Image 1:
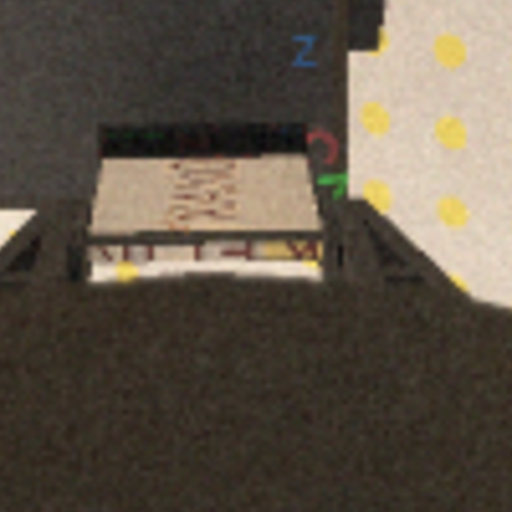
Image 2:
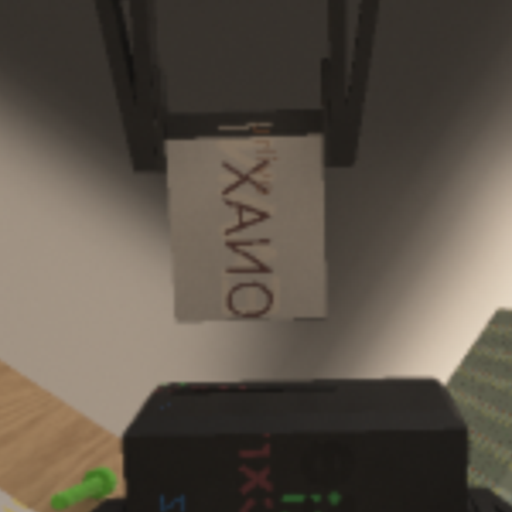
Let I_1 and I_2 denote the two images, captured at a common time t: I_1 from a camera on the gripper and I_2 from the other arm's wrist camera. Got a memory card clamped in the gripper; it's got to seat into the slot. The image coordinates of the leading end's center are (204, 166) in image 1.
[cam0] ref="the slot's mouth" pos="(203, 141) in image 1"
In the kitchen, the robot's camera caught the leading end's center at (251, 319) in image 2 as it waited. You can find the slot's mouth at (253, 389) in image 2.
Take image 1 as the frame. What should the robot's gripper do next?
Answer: It's lined up and straight, so guide it straight in.
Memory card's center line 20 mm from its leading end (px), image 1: (204, 216)
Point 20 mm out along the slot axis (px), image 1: (204, 187)
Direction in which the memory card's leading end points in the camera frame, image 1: [0.01, -0.24, 0.97]
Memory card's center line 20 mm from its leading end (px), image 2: (246, 191)
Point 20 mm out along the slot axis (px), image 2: (248, 264)
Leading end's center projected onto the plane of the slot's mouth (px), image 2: (253, 389)
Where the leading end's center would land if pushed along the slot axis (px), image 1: (203, 141)
